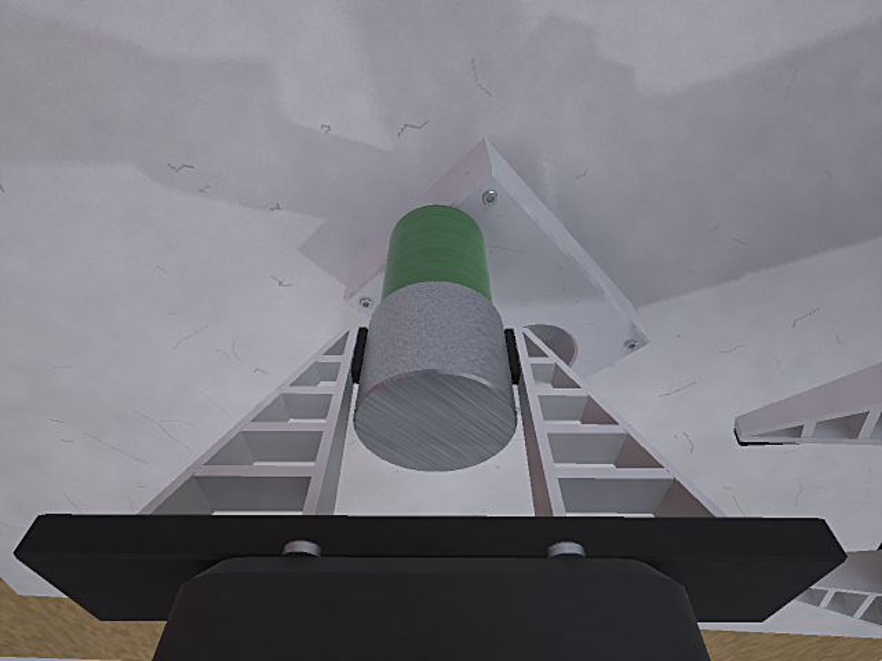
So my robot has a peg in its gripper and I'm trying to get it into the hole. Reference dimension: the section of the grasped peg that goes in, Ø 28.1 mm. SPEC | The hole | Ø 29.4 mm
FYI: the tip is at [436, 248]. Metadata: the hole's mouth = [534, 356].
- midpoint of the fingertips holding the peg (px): [436, 333]
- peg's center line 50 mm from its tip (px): [435, 371]
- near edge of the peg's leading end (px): [427, 205]

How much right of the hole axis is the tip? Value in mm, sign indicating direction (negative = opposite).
-26.0

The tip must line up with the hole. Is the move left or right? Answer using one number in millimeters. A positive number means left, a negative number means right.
-26.0
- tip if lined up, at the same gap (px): [535, 361]
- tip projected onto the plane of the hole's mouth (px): [436, 244]
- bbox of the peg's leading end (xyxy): [389, 204, 484, 286]

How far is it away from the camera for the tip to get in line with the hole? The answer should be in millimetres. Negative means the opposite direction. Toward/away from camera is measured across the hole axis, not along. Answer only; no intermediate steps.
53.5

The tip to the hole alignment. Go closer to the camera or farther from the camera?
farther
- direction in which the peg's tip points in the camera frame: [0.00, -0.66, 0.75]
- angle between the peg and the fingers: 0.0 degrees
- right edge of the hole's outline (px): [575, 350]
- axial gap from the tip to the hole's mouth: 2.4 mm

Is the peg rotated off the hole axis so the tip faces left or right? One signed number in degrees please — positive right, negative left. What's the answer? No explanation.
1.0
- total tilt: 1.0 degrees
